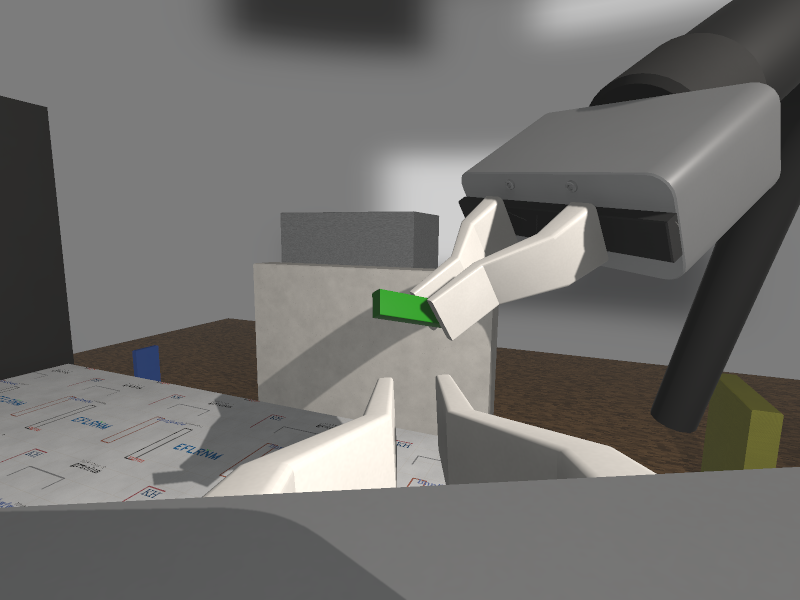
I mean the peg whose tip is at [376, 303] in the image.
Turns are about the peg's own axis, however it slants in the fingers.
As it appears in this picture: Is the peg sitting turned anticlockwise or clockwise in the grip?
anticlockwise
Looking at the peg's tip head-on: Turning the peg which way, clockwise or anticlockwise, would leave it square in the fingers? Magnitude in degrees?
31° clockwise
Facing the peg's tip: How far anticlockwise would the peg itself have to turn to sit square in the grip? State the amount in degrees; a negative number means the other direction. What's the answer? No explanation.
-31
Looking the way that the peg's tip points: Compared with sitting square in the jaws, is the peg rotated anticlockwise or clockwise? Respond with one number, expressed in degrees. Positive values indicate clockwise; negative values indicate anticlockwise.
+31
